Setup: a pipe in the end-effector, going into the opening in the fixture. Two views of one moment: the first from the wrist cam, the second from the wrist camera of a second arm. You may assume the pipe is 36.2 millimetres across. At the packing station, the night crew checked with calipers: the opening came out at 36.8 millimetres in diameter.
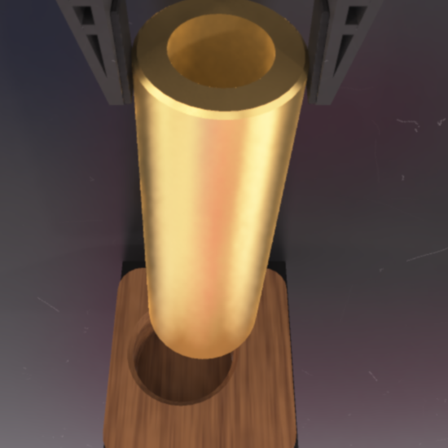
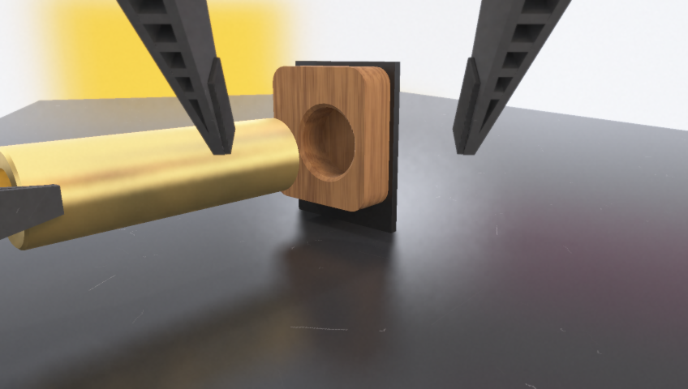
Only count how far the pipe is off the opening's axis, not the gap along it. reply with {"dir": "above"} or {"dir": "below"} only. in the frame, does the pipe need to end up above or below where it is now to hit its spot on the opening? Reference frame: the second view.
{"dir": "above"}
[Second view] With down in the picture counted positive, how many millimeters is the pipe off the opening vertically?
1 mm
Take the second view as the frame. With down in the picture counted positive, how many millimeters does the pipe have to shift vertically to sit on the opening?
-1 mm
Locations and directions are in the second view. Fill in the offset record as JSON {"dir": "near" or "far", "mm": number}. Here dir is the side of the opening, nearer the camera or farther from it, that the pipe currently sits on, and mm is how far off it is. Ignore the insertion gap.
{"dir": "far", "mm": 8}
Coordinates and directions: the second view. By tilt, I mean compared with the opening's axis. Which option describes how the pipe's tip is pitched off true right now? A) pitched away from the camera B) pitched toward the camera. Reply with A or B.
B
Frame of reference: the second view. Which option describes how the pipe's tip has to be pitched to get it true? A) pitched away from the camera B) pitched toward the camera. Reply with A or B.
A
